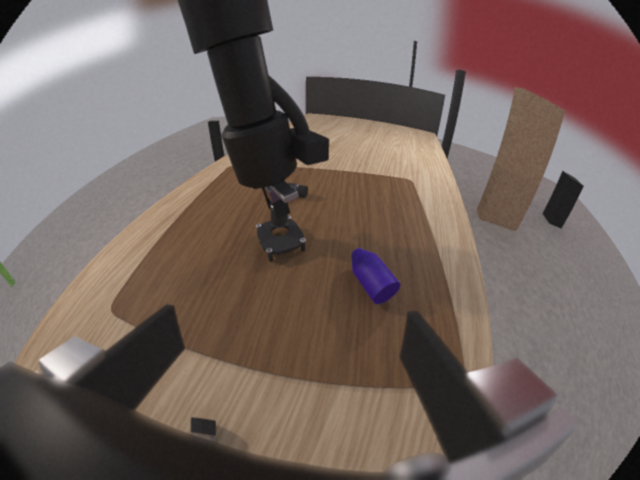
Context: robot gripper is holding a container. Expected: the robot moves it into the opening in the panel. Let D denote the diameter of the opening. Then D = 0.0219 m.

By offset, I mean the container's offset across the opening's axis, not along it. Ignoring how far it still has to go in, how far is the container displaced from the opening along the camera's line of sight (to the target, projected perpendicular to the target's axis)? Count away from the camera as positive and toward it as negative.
+3.7 mm

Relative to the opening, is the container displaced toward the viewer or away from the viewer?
Away from the viewer

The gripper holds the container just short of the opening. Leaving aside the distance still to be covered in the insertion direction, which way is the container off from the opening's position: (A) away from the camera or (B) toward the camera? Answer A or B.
A
